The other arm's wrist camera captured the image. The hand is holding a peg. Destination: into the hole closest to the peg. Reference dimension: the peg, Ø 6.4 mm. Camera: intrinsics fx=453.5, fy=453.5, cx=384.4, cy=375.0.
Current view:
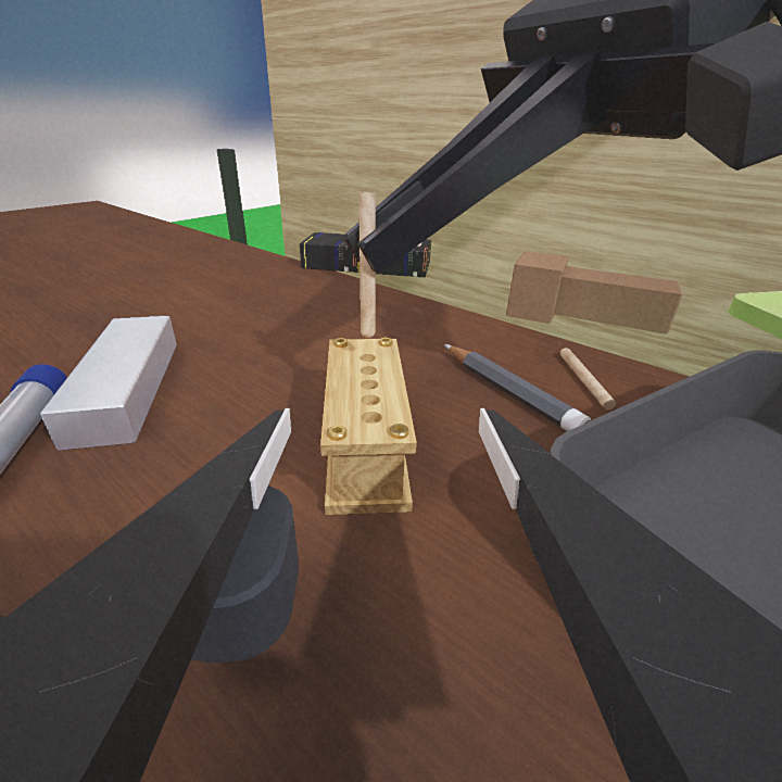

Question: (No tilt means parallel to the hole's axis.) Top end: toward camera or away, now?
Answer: away
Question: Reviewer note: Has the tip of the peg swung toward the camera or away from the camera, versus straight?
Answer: The tip has swung 11° toward the camera.
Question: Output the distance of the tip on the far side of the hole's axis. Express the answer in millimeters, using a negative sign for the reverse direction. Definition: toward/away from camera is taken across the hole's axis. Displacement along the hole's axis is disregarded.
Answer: -1.0
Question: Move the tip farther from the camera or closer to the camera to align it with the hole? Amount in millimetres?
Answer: 1.0 mm farther
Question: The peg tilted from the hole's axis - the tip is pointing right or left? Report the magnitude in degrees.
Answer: 0 deg
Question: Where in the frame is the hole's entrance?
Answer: x=367, y=357
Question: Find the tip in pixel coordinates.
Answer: x=368, y=337
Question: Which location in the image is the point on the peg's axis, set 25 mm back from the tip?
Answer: x=367, y=280
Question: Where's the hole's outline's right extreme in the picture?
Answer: x=376, y=357
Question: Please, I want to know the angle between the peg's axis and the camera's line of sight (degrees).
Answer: 75
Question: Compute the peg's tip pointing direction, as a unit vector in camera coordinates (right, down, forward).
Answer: [-0.01, 0.94, 0.33]
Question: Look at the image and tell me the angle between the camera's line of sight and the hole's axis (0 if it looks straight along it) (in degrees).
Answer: 62
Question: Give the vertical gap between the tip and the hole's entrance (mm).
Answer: 10.7
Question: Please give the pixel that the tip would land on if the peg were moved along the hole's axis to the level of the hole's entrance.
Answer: x=368, y=358
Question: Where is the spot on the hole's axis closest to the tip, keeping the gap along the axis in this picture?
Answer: x=367, y=336
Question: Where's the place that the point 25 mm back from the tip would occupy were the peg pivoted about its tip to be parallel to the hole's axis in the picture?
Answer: x=368, y=282
